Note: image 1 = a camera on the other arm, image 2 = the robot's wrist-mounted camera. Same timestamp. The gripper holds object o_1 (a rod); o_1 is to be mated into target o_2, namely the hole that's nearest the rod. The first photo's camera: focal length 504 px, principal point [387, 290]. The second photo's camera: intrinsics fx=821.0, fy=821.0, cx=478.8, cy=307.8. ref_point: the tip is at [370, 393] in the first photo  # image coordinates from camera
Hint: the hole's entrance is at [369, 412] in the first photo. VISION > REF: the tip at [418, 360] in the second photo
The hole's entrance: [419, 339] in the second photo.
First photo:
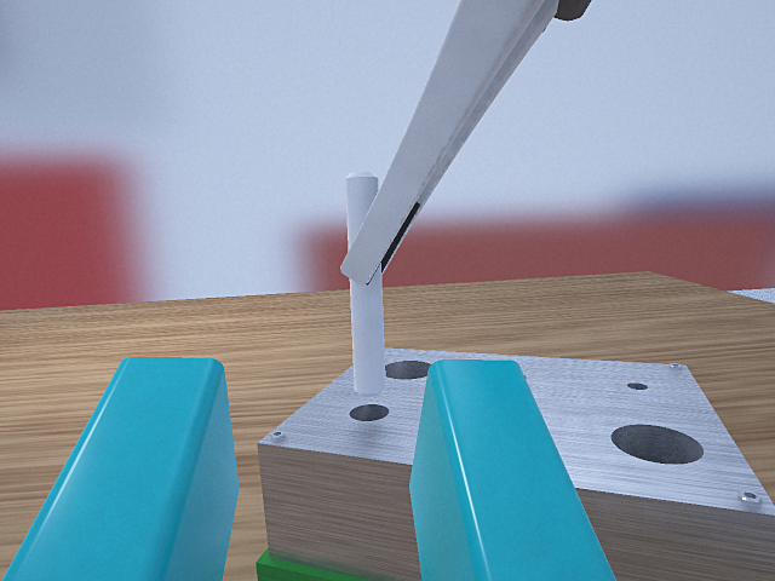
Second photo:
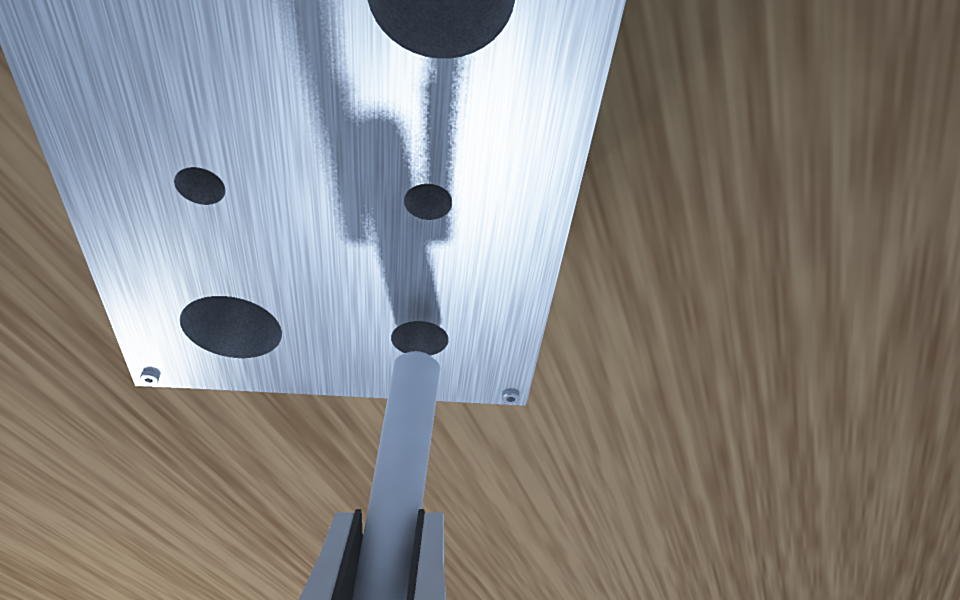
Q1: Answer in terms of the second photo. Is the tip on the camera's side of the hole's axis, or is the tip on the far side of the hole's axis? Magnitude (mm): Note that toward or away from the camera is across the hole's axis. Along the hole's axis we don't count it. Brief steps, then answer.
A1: The second photo: tip at [418, 360], hole at [419, 339]
The first photo: tip at [370, 393], hole at [369, 412]
Let g be the gap along the axis, d the offset away from the second photo's camera, and s the offset to the right in the second photo
s ≈ -0.1 mm
In the second photo it looks 6.0 mm out along the axis: 0.79 g + 0.61 d = 6.0
In the first photo it looks 0.9 mm across the axis (right is positive): -0.92 d - 0.4 s = 0.9
Solving: g = 8.3 mm, d = -0.9 mm
Answer: 0.9 mm to the camera's side

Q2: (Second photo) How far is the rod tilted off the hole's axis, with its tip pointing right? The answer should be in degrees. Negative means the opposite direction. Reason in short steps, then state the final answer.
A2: Tip at [418, 360]
50 mm back along its center line: [391, 530]
If it were straight, that would be at [407, 530]
The difference has a component of 16.3 px left
At about 4.23 px/mm, that's 16.3 / 4.23 = 3.9 mm
Its tail end leans asin(3.9 / 50) = 4° that way, so its tip points right
Answer: 4

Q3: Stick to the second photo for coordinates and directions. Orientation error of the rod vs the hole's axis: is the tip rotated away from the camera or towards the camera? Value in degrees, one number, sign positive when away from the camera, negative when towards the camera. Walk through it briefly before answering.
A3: If it were straight, the rod would be seen about 54° from end-on
It's seen about 55° from end-on
Its tail end leans 55 - 54 = 1° away from the camera, so its tip points towards the camera
Answer: -1
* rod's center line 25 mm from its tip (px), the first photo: [367, 333]
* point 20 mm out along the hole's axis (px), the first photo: [366, 366]
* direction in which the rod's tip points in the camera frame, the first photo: [0.04, 0.99, 0.11]
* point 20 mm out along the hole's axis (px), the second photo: [416, 398]
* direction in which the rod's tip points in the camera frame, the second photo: [0.08, -0.77, 0.64]
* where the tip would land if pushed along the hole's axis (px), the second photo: [419, 337]
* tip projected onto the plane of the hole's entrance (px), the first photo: [371, 412]
